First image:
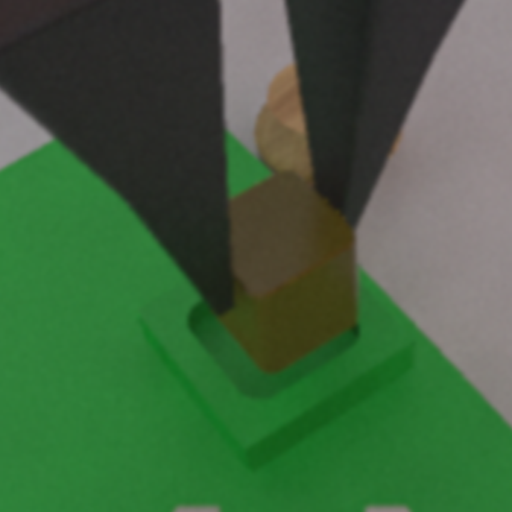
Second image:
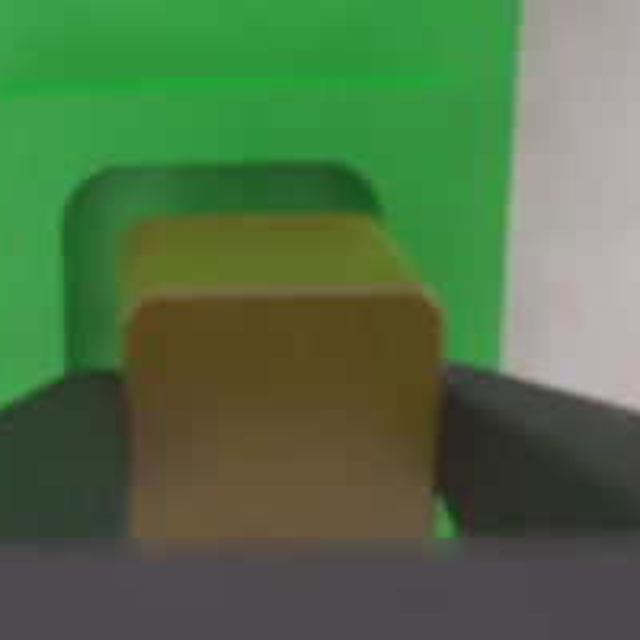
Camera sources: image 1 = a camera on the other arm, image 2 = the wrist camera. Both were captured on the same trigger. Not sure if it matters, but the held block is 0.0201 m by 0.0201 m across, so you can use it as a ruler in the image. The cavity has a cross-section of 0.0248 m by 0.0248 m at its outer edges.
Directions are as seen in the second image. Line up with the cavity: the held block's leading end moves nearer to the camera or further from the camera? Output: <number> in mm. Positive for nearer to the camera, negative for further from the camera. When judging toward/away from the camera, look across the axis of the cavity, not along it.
1
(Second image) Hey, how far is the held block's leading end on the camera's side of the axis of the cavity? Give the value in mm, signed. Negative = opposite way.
-1
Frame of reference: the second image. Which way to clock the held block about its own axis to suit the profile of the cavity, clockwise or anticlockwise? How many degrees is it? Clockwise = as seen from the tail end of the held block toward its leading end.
0°
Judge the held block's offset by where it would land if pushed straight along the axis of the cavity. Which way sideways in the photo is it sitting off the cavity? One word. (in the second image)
right
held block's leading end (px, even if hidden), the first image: x=283, y=311
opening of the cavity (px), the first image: x=272, y=324
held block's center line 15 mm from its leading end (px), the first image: x=277, y=258
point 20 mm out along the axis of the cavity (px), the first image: x=263, y=254
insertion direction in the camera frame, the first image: [0.00, 0.44, 0.90]
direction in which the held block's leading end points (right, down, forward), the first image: [0.00, 0.44, 0.90]
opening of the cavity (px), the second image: x=221, y=320
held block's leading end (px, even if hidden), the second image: x=250, y=343
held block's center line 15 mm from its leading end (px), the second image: x=270, y=405
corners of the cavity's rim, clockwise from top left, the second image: x=59, y=166, x=385, y=159, x=374, y=466, x=66, y=471
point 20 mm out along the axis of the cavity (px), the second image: x=243, y=400
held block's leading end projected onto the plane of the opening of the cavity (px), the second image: x=246, y=331
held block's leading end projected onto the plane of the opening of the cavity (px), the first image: x=284, y=322
